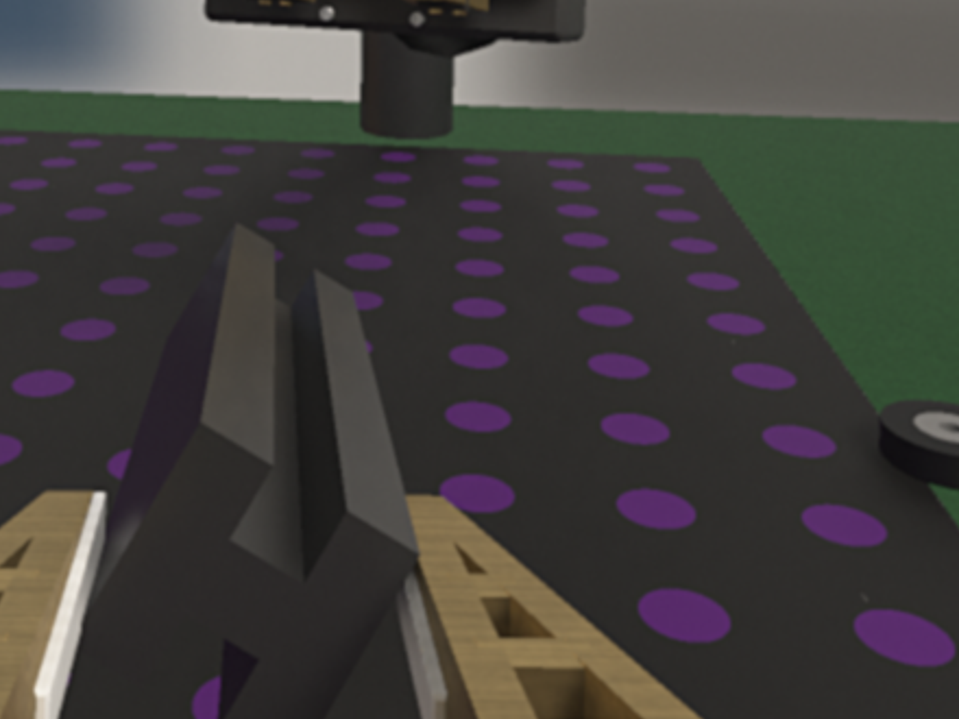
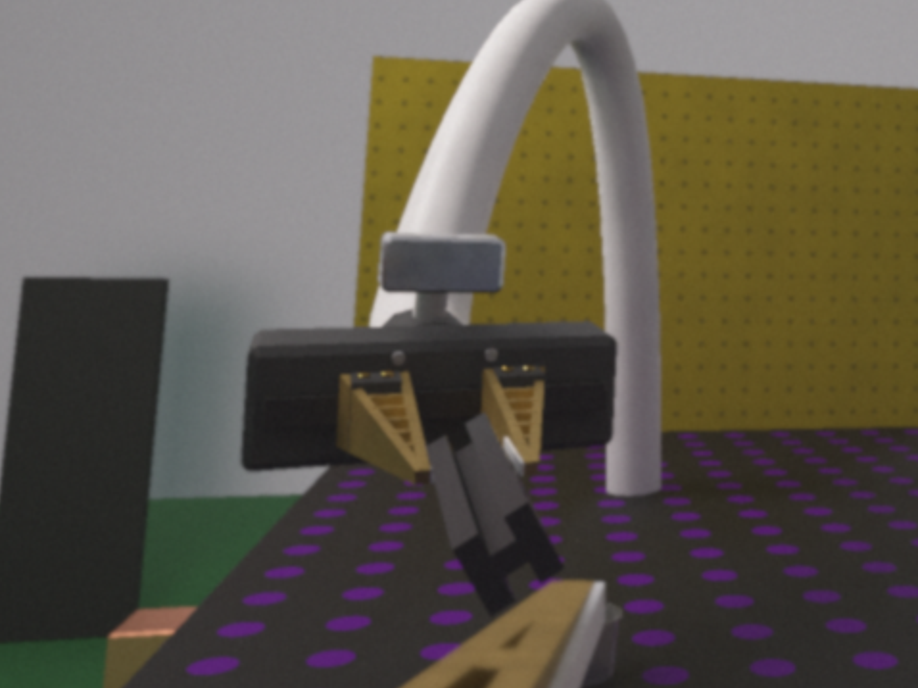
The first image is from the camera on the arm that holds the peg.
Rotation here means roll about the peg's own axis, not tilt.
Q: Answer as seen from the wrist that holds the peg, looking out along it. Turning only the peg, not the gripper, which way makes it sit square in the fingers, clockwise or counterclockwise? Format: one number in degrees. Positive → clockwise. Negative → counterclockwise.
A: -29.8
